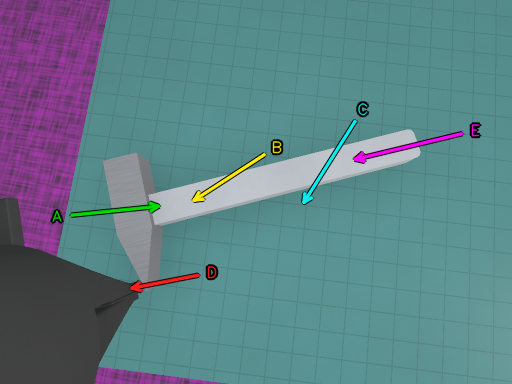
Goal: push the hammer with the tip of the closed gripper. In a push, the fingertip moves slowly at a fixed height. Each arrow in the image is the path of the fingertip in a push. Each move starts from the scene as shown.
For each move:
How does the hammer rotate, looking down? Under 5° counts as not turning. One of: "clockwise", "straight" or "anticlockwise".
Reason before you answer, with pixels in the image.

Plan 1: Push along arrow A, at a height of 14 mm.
Center of mass: (155, 206)
Path: (71, 215) to (158, 206)
Looking along the push, its line passes 1 mm right of the center of mass.
That leaves almost no lever to turn it.
Answer: straight

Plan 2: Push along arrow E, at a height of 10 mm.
Center of mass: (155, 206)
Path: (461, 133) to (355, 159)
The line of the push goes through the center of mass.
That leaves almost no lever to turn it.
Answer: straight
